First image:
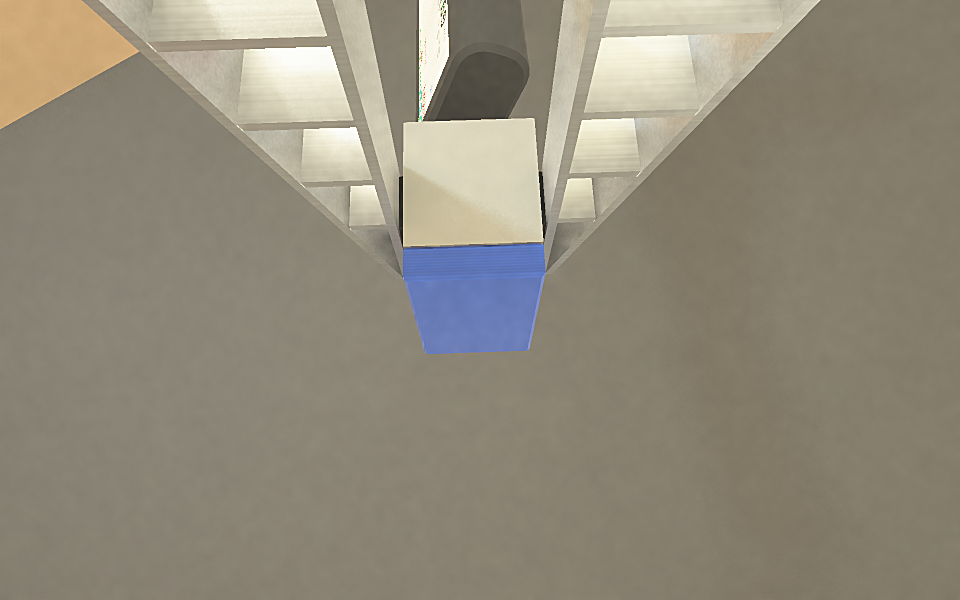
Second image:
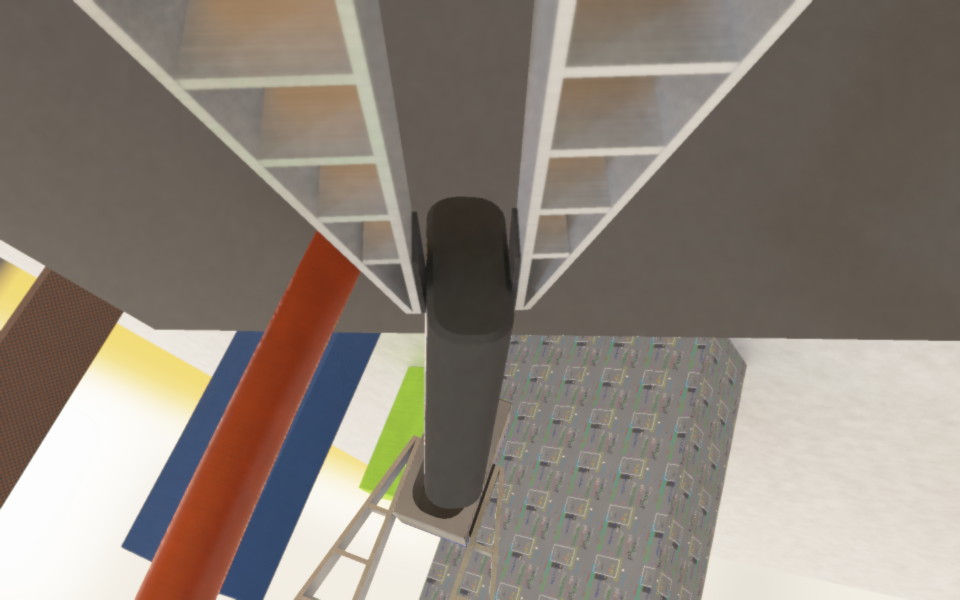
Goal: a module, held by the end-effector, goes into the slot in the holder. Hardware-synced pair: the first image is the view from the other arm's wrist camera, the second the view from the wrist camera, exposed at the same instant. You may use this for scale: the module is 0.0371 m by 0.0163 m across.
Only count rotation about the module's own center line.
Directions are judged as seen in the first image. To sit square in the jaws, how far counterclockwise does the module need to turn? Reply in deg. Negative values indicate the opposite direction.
0.5

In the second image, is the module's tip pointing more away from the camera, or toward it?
Away

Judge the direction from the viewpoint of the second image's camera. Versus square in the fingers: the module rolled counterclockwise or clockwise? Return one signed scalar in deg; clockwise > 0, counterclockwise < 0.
-0.5

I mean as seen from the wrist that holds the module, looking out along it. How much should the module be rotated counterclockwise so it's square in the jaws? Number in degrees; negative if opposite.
-0.5

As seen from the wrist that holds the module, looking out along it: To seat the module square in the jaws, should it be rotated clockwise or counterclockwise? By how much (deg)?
0.5° clockwise
